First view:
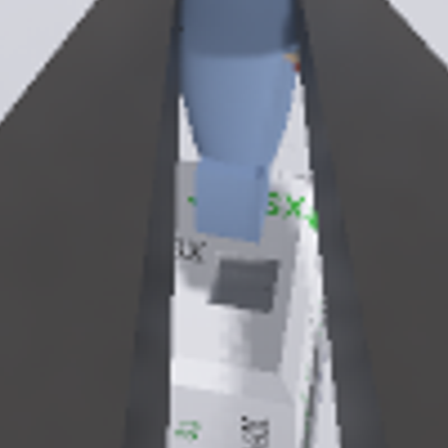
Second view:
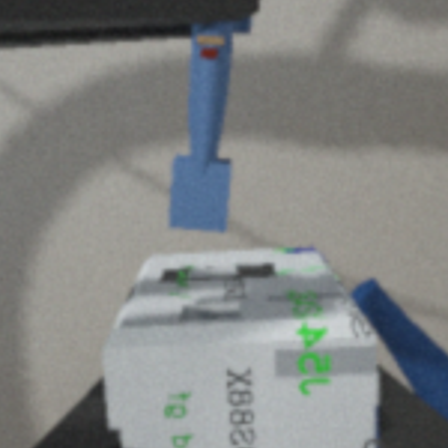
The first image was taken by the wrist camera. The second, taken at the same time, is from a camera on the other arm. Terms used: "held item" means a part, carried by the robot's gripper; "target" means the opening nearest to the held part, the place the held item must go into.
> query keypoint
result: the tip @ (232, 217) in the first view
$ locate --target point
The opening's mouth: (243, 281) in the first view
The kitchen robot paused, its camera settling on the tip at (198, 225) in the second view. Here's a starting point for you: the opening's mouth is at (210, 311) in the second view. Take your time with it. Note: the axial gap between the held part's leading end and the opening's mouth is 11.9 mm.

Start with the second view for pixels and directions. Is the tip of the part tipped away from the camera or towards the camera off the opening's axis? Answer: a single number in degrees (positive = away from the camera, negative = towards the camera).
2
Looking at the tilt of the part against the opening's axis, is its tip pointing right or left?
left
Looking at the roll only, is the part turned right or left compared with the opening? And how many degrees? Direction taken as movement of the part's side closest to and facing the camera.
1° left
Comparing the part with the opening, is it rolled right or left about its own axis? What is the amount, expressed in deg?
1° left
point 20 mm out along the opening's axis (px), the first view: (239, 161)
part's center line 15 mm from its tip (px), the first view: (235, 110)
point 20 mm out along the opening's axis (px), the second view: (201, 165)
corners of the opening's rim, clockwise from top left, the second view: (182, 305), (239, 302), (240, 317), (179, 320)
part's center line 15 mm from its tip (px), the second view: (206, 113)
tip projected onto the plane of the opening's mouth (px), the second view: (203, 309)
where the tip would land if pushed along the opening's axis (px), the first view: (235, 286)
